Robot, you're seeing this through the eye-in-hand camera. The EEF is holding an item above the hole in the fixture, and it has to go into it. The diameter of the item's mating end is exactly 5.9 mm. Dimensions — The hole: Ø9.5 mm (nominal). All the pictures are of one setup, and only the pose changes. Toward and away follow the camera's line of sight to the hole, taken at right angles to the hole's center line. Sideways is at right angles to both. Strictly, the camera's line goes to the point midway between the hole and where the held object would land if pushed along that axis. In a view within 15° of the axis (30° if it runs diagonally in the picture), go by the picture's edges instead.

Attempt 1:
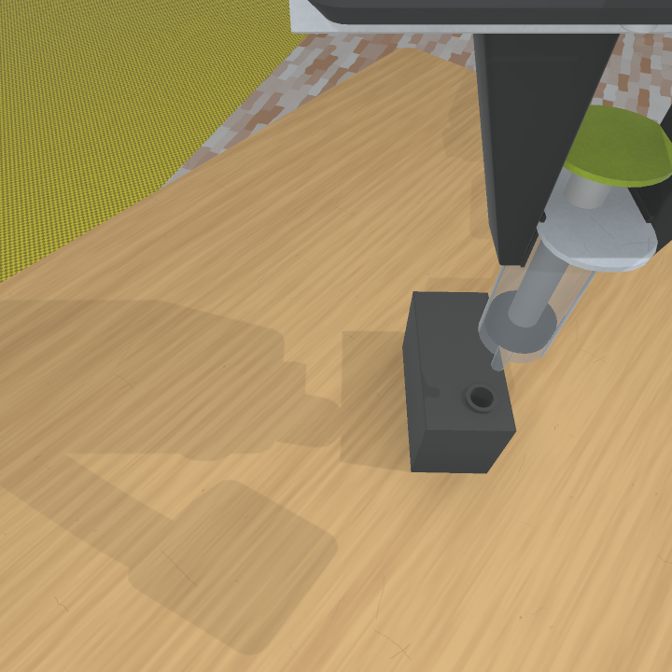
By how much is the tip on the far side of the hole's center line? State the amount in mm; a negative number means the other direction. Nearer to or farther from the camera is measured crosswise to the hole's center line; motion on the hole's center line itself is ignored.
-0.1

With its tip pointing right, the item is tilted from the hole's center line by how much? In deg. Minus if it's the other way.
0

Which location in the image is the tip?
(497, 365)

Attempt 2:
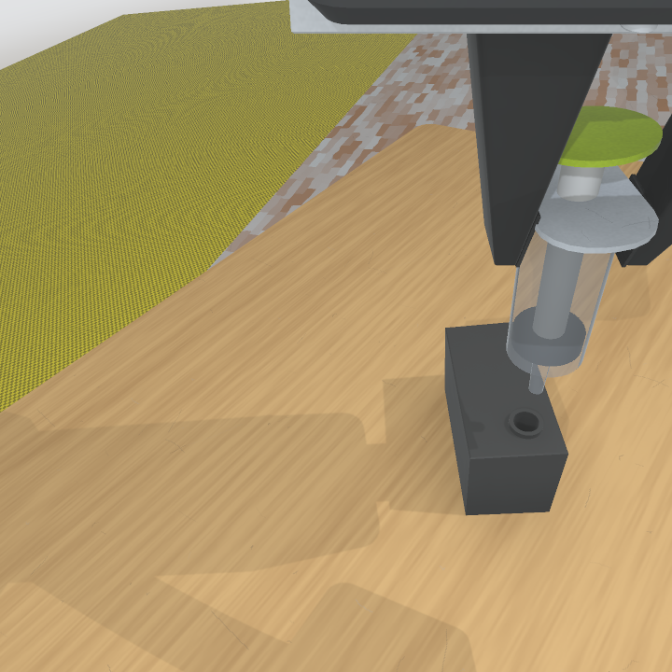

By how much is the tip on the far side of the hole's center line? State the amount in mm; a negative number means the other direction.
-2.4

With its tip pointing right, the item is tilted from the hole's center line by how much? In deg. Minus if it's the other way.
0

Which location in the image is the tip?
(535, 389)

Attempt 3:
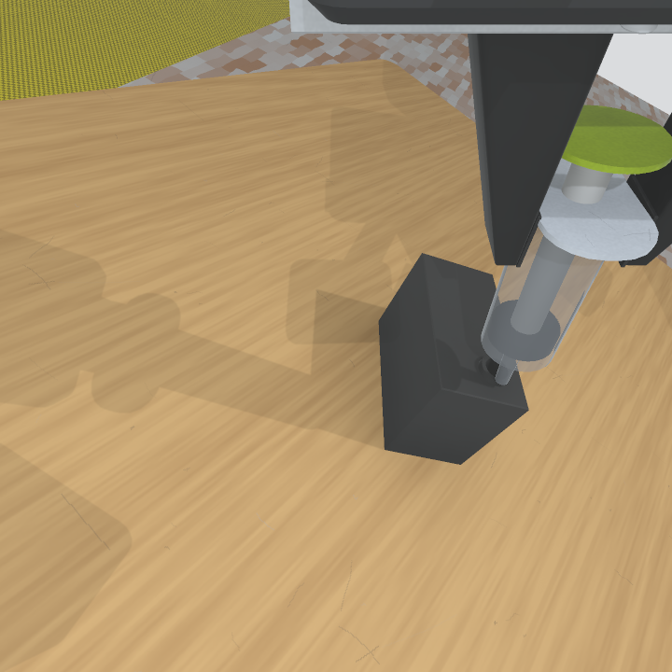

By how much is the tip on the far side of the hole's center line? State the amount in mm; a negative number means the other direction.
-4.1

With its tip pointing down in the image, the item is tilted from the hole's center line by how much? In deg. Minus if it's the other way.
15

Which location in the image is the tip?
(501, 379)

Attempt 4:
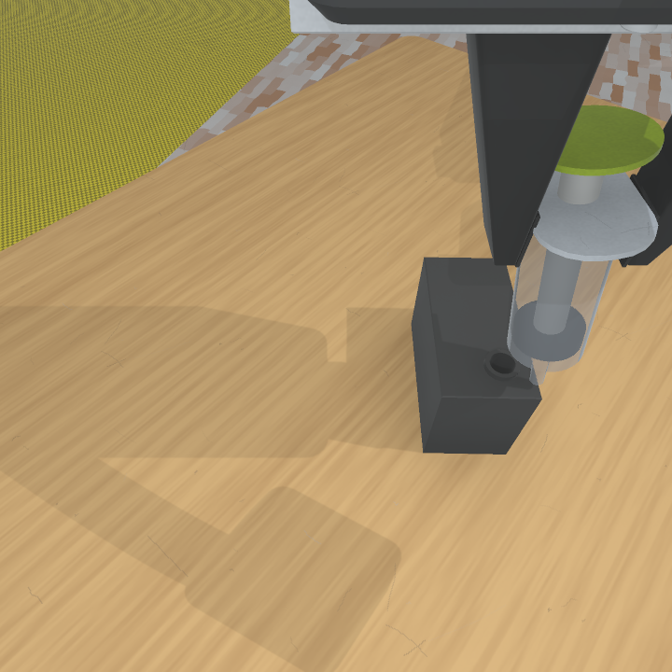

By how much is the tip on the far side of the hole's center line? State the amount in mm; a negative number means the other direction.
-0.9

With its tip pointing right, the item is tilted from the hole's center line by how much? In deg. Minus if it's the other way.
10

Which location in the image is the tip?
(536, 379)
